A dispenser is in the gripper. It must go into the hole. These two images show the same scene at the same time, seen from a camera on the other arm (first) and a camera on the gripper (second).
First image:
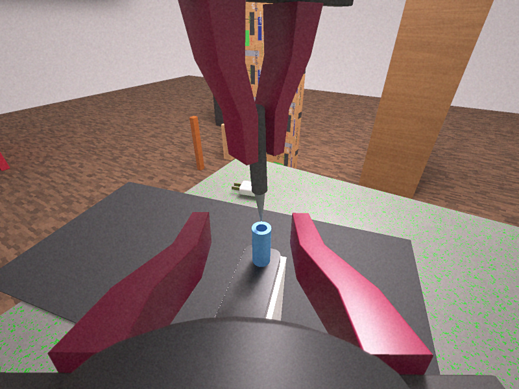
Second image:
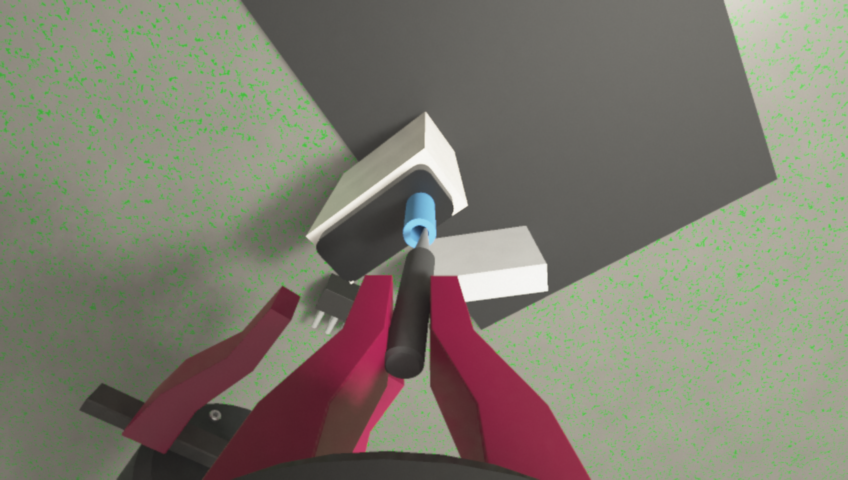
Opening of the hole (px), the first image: x=261, y=227
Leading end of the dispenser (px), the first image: x=261, y=219
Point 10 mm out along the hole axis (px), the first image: x=261, y=216
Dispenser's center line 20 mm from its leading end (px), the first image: x=259, y=196
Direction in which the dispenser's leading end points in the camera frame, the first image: [0.05, 0.80, 0.60]
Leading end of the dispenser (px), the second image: x=425, y=229
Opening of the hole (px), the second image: x=419, y=233
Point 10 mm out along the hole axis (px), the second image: x=419, y=244
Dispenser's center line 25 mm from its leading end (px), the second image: x=420, y=260
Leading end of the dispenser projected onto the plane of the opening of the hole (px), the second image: x=425, y=226
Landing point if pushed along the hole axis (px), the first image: x=261, y=223
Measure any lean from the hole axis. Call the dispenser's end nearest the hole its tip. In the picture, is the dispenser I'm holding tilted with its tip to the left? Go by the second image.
No
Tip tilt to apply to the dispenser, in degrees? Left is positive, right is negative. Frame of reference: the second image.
+4°
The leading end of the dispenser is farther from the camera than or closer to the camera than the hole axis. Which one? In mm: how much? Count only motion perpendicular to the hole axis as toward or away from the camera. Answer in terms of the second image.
3 mm closer
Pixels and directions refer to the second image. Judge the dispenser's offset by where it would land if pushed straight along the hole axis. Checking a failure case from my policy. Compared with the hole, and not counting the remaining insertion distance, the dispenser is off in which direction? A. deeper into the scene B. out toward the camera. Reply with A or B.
B
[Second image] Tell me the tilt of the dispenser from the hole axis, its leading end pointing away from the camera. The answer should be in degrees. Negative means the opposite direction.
-1
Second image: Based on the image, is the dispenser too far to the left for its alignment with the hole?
No
